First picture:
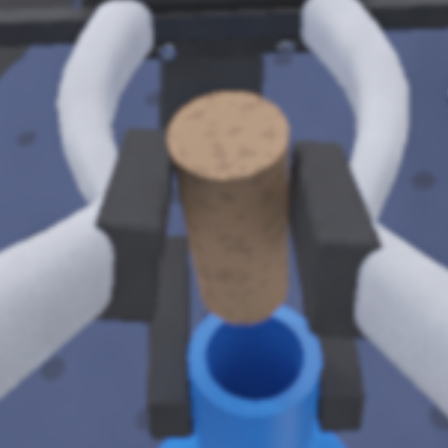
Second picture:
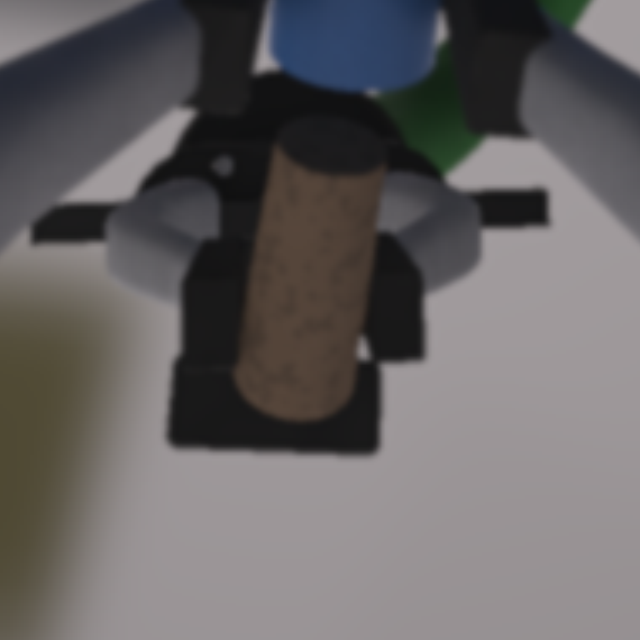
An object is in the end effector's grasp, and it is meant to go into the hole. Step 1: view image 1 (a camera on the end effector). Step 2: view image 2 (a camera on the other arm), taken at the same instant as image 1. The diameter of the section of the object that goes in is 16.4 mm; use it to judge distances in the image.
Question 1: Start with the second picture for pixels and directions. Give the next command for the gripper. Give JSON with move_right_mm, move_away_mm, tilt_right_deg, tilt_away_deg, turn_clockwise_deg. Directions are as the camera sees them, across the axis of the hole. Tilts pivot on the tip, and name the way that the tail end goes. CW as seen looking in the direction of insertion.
{"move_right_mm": 1.2, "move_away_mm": 6.6, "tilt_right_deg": 3, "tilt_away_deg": 0, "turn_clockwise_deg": 0}

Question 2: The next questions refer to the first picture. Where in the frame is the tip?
[244, 286]

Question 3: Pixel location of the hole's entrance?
[254, 355]

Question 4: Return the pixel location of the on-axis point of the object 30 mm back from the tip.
[231, 167]

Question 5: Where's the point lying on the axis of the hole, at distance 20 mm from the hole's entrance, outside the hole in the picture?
[255, 286]

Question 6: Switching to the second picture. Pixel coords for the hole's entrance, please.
[350, 50]

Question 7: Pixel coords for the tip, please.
[332, 145]

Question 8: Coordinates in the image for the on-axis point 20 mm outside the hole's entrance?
[337, 177]

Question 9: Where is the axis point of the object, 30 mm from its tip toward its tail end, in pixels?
[301, 330]

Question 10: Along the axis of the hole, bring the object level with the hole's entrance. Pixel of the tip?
[339, 71]

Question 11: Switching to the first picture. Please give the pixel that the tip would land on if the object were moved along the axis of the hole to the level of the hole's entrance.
[244, 323]
